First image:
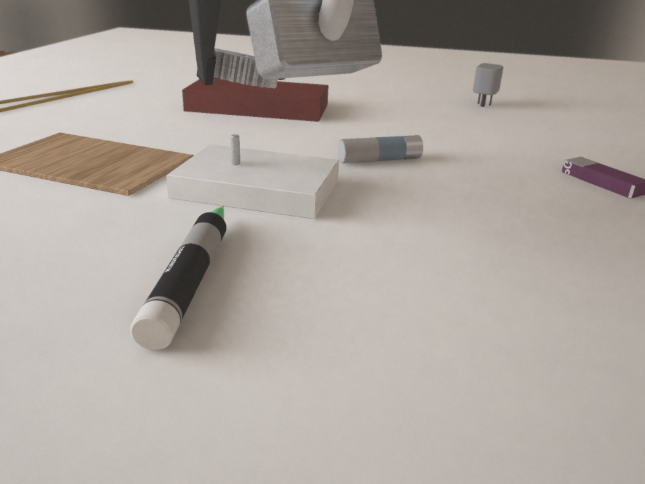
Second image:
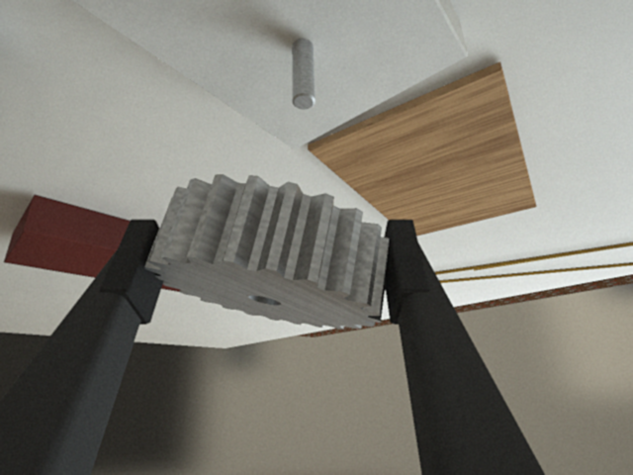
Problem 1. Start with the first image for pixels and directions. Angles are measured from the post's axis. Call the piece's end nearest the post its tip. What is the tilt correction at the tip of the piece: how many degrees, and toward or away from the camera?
6° away from the camera

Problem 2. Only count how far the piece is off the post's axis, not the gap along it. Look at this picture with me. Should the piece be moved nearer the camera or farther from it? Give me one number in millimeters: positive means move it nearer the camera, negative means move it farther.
+5 mm

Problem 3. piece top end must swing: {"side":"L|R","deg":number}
{"side":"L","deg":11}

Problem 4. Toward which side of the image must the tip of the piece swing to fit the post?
Right

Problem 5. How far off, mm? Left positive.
-4 mm

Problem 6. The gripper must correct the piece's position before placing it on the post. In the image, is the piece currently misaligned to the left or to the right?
To the right
